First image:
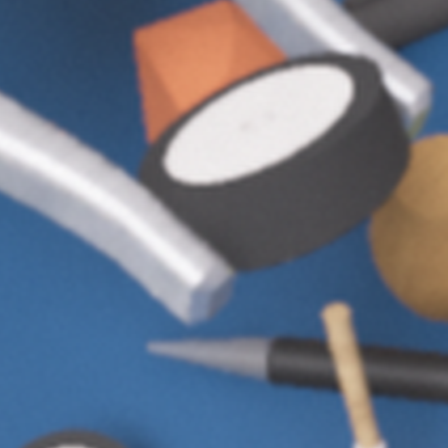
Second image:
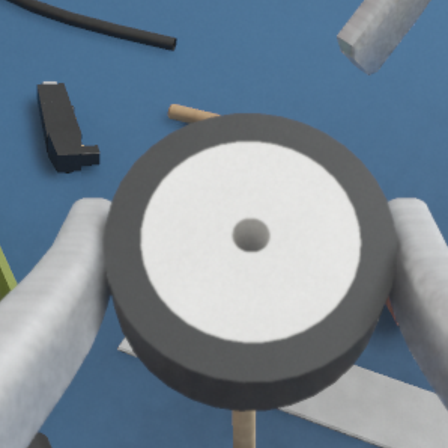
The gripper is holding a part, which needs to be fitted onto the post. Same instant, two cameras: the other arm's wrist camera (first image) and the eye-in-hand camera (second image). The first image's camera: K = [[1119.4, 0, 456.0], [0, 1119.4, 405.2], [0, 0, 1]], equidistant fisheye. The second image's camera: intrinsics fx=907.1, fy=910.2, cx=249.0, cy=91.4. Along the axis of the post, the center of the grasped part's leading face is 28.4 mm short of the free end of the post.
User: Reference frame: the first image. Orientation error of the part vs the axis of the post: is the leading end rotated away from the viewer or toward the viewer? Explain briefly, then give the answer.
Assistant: Leading end at (292, 192)
10 mm back along its center line: (268, 143)
If it were straight, that would be at (280, 144)
The difference has a component of 6.0 px away from the viewer
At about 3.57 px/mm, that's 6.0 / 3.57 = 1.7 mm
Its tail end leans asin(1.7 / 10) = 10° that way, so its leading end points toward the viewer
=> Toward

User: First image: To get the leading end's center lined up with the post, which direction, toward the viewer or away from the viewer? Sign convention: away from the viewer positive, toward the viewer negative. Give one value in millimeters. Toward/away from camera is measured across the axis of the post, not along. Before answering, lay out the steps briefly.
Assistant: The first image: leading end at (292, 192), post at (335, 313)
The second image: leading end at (247, 275), post at (243, 362)
Let g be the gap along the axis, d the offset away from the first image's camera, and s the offset to the right in the first image
s ≈ -2.2 mm
In the first image it looks 21.3 mm out along the axis: 0.71 g + 0.7 d + 0.01 s = 21.3
In the second image it looks 13.2 mm out along the axis: 0.54 g - 0.65 d + 0.53 s = 13.2
Solving: g = 28.5 mm, d = 1.6 mm
=> -1.6

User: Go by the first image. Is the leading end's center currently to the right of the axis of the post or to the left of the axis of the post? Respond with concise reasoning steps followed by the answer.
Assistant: Leading end at (292, 192), post at (335, 313)
Gap along the axis ≈ 28.4 mm
Pushed straight on, it lands at (322, 311)
Its miss has a component of 12.0 px to the left
Scale that way ≈ 5.48 px/mm
Offset = 12.0 / 5.48 = 2.2 mm
=> Left

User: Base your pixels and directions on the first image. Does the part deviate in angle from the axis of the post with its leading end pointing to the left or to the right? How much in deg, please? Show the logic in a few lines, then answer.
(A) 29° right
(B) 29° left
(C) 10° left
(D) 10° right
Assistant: Leading end at (292, 192)
10 mm back along its center line: (268, 143)
If it were straight, that would be at (280, 144)
The difference has a component of 11.3 px to the left
At about 6.25 px/mm, that's 11.3 / 6.25 = 1.8 mm
Its tail end leans asin(1.8 / 10) = 10° that way, so its leading end points to the right
=> D
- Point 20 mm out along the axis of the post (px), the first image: (315, 231)
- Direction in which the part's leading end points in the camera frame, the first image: [0.31, 0.69, 0.65]
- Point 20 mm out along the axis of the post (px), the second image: (243, 294)
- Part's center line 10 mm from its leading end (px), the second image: (250, 248)
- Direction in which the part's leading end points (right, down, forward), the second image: [-0.04, 0.58, 0.82]
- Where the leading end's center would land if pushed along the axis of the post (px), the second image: (247, 374)
